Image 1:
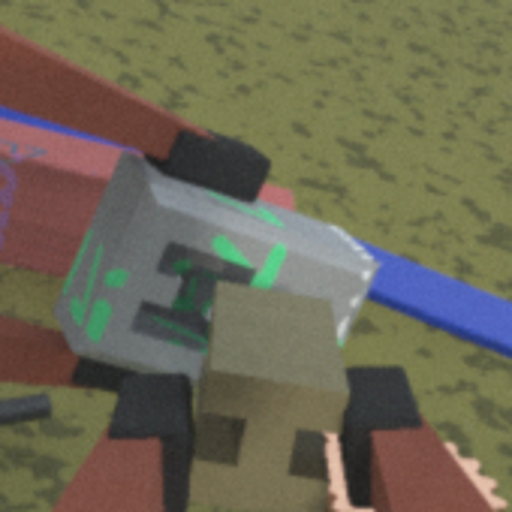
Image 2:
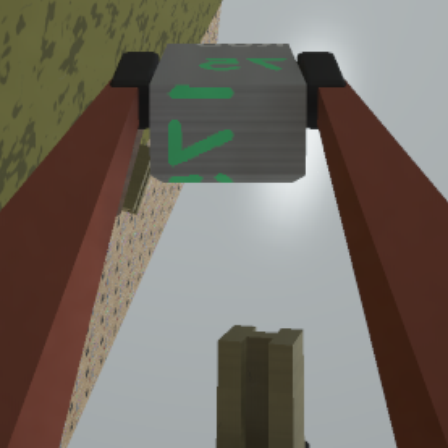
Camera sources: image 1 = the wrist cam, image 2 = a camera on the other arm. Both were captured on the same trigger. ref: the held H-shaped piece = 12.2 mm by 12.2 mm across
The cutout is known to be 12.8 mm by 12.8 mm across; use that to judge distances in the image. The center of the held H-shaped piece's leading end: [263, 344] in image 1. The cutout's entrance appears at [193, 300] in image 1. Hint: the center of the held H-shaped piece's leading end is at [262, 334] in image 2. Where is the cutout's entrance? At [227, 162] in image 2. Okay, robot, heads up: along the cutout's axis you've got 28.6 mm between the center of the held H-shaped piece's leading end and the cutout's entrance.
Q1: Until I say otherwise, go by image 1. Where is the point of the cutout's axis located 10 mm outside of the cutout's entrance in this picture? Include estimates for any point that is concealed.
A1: [215, 331]
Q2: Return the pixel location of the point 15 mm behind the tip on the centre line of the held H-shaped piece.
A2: [265, 391]
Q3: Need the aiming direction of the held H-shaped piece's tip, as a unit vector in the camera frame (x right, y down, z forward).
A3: [-0.04, -0.21, 0.98]
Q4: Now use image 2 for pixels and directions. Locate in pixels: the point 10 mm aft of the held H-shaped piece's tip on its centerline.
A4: [261, 400]
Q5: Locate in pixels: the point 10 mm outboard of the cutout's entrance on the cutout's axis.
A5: [227, 220]
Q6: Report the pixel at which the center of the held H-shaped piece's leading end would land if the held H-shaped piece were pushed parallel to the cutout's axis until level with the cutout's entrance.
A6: [262, 168]
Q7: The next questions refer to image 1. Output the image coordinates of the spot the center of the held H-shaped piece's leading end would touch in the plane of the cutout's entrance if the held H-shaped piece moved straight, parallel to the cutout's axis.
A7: [193, 253]
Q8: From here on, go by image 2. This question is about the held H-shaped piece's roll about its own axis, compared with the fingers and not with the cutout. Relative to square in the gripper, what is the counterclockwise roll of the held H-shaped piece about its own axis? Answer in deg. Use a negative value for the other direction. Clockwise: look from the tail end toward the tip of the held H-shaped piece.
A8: -12.3
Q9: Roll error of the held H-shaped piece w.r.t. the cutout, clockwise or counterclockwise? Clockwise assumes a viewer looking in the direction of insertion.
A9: Counterclockwise
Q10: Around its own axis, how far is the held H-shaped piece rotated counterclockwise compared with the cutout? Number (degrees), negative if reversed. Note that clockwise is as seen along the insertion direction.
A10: 13.4
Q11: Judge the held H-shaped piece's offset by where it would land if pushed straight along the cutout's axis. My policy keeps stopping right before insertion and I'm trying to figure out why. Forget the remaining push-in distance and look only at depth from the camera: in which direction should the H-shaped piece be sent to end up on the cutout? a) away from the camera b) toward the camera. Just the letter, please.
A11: a
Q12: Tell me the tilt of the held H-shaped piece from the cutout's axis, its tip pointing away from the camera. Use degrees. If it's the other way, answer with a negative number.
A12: 18.7
